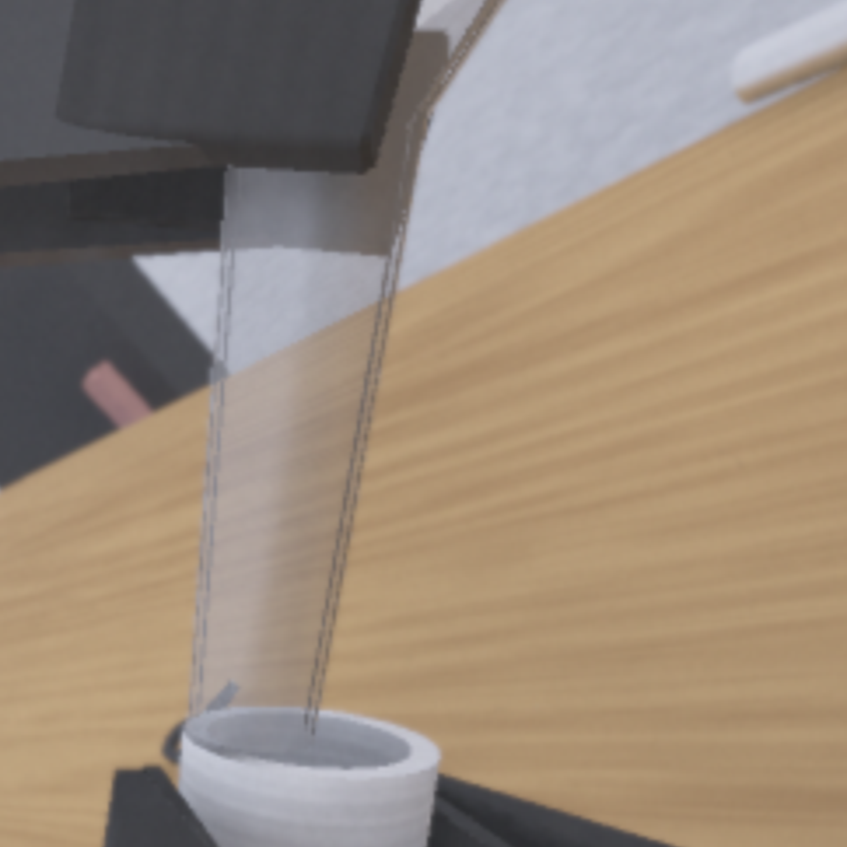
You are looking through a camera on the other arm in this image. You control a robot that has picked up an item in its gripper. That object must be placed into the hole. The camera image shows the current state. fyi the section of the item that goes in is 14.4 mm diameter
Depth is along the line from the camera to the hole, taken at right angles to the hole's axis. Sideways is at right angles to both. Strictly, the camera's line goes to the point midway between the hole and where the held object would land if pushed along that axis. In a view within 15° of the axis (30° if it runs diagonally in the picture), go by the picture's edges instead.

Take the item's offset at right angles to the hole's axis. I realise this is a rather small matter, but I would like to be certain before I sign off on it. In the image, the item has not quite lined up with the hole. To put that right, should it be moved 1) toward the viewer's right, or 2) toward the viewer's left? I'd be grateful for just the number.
1
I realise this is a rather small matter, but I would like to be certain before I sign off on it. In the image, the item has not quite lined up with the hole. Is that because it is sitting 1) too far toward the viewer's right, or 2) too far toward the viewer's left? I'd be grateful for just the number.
2
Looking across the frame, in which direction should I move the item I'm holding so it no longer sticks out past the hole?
To the right.
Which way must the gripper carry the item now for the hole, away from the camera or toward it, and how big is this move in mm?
Away from the camera, 3.3 mm.
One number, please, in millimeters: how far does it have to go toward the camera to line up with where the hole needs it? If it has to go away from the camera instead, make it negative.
-3.3 mm
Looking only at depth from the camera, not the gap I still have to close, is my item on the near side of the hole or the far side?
It's on the near side.
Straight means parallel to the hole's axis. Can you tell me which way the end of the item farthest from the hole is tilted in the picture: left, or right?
Right
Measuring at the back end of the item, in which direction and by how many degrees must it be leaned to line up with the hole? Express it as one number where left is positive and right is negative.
+2°
